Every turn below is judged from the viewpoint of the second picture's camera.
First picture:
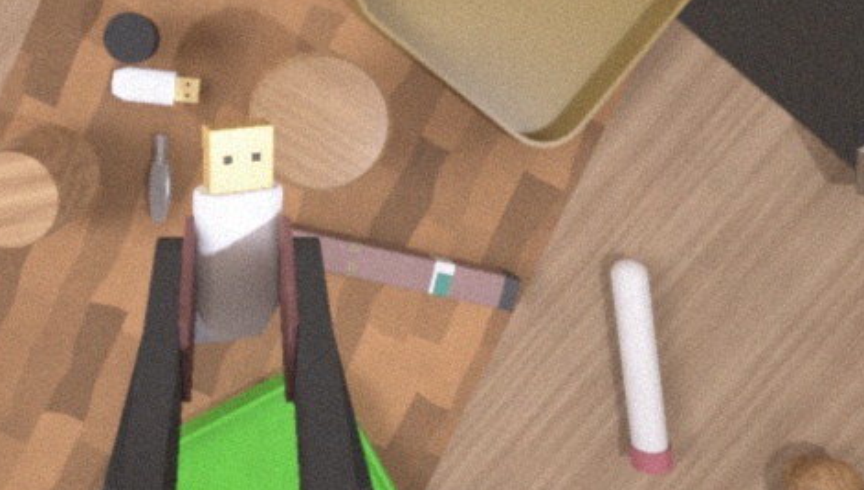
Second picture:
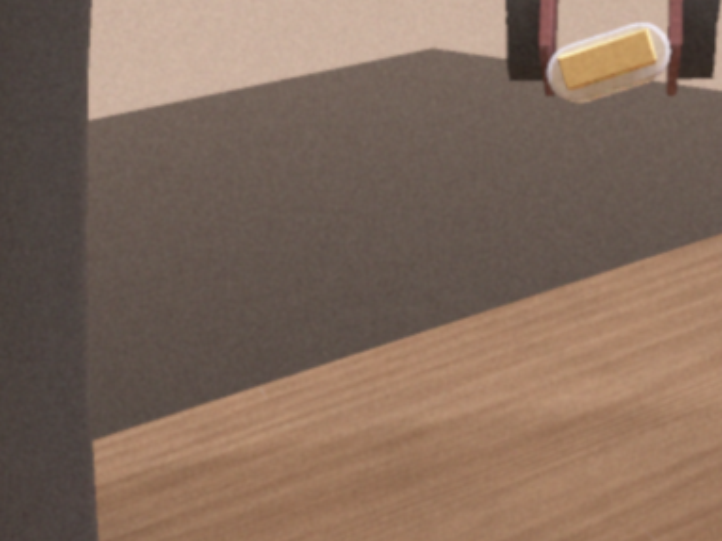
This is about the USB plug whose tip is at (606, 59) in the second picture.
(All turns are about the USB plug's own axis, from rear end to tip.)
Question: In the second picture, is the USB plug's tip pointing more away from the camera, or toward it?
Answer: Toward
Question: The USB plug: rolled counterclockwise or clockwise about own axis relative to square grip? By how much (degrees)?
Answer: Counterclockwise, 18°
